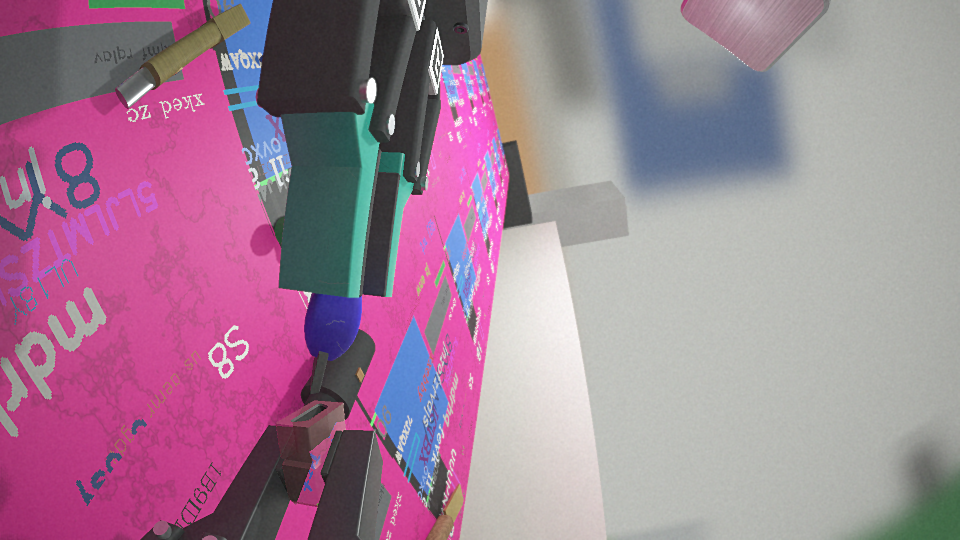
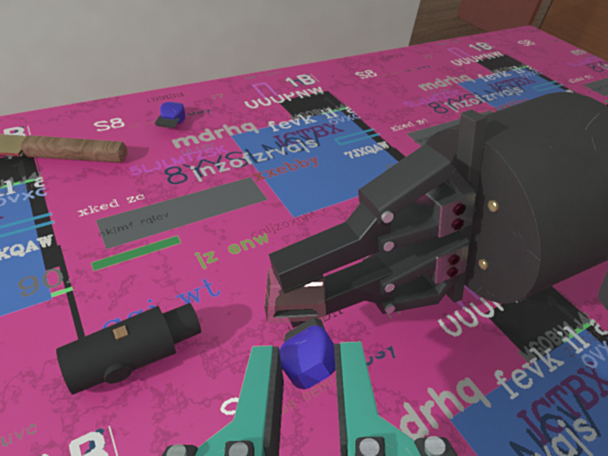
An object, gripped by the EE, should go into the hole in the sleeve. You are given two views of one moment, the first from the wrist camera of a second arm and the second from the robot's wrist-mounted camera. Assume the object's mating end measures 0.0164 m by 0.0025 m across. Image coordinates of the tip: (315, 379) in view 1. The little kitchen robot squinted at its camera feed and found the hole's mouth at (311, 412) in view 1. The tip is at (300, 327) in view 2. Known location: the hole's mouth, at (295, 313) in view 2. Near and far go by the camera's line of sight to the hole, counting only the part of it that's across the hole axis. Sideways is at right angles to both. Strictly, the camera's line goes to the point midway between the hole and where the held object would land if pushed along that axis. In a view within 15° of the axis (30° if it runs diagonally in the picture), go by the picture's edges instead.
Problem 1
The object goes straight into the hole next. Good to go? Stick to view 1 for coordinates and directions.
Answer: No. Tilt the object's rear end 15° left and 20° away from the camera, pivoting on its tip. Turn it 24° clockwise, as seen from its rear end. Shift the object 1.9 mm left and 3.7 mm away from the camera. Then slide it straight in.
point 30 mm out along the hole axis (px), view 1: (304, 303)
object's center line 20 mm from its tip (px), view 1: (333, 310)
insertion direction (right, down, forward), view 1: [0.03, 1.00, -0.07]
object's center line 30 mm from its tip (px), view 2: (313, 373)
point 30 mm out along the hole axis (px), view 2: (294, 380)
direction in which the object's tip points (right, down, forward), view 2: [-0.13, -0.26, 0.96]
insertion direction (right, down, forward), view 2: [0.00, -0.62, 0.78]
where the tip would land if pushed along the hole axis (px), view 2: (301, 307)
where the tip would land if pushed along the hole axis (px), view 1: (319, 416)
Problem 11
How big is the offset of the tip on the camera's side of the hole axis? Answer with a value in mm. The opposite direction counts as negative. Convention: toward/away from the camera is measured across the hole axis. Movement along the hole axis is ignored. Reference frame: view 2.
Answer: 3.6
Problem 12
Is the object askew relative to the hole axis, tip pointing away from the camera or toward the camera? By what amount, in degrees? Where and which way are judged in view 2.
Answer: away, 24°
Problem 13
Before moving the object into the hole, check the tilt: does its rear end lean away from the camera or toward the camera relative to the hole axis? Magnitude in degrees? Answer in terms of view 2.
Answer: toward, 24°
